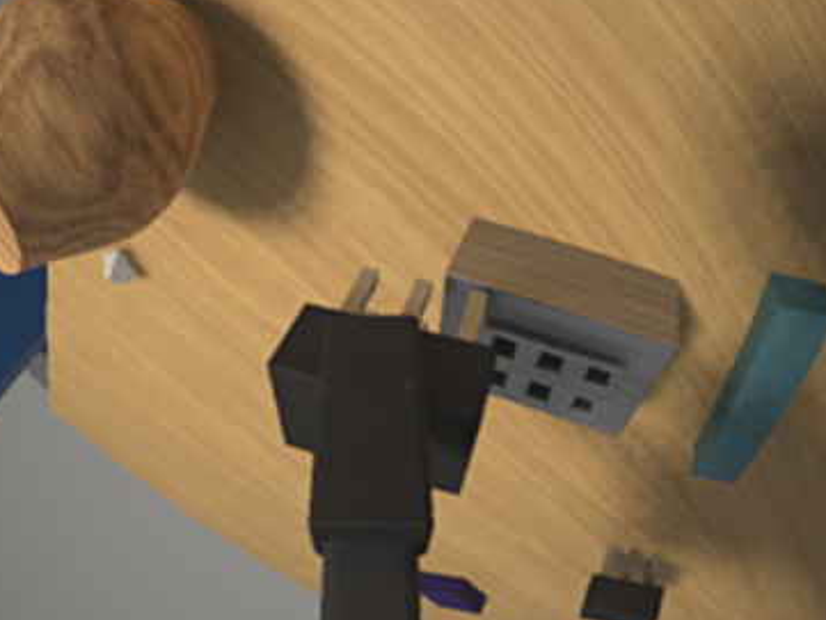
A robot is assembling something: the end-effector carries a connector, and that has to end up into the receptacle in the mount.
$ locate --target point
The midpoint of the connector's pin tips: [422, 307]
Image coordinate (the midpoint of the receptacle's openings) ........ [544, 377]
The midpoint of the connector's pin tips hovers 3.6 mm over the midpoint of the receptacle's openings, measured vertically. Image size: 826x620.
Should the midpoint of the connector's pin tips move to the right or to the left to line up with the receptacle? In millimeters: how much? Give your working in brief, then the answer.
Leading end at [422, 307], receptacle at [544, 377]
Gap along the axis ≈ 3.6 mm
Pushed straight in, it lands at [427, 296]
Its miss has a component of 139.0 px to the left
Scale that way ≈ 4.24 px/mm
Offset = 139.0 / 4.24 = 32.8 mm
=> 32.8 mm right
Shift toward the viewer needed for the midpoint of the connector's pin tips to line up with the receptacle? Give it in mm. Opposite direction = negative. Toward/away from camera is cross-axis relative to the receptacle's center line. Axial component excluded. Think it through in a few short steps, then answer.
Leading end at [422, 307], receptacle at [544, 377]
Gap along the axis ≈ 3.6 mm
Pushed straight in, it lands at [427, 296]
Its miss has a component of 34.4 px toward the viewer
Scale that way ≈ 2.8 px/mm
Offset = 34.4 / 2.8 = 12.3 mm
=> -12.3
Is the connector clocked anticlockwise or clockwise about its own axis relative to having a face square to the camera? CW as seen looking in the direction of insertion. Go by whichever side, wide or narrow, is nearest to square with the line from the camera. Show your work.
Across its leading end, its midline runs from [363, 293] to [482, 321]
Square to the camera, that would run from [365, 284] to [478, 330]
So it's rolled about 12° anticlockwise
=> anticlockwise
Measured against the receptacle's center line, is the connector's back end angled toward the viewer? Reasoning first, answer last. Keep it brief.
If it were straight, the connector would be seen about 49° from end-on
It's seen about 43° from end-on
Its back end leans 49 - 43 = 6° toward the viewer, so its leading end points away from the viewer
=> yes
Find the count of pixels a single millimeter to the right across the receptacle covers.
4.0
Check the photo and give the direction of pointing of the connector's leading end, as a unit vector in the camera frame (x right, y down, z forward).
[0.32, -0.69, 0.65]
